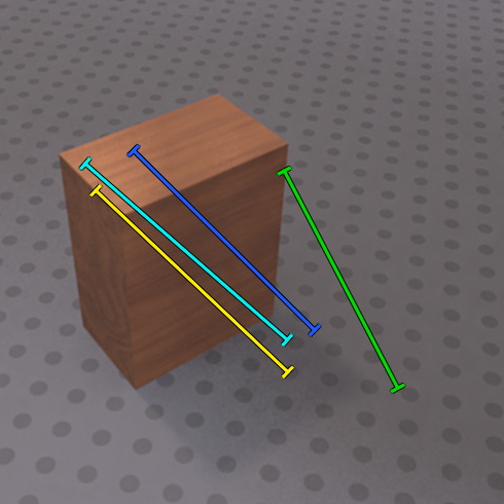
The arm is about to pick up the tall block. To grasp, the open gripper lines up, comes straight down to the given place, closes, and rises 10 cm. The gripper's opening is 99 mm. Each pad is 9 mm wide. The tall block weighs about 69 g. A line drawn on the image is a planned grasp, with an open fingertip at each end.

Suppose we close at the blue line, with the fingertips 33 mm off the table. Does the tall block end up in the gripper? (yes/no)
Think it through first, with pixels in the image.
Open fingertips: (133, 150) and (314, 330)
Way in: clear.
The fingers overlap it by 35 mm from their tips.
Width at the pads: 31 mm
Once gripped, the pads press on it head-on.
Weight: about 69 g
Center of mass: (176, 242), 13 mm horizontally from the middle of where it's gripped
The pads can hold that.
Answer: yes
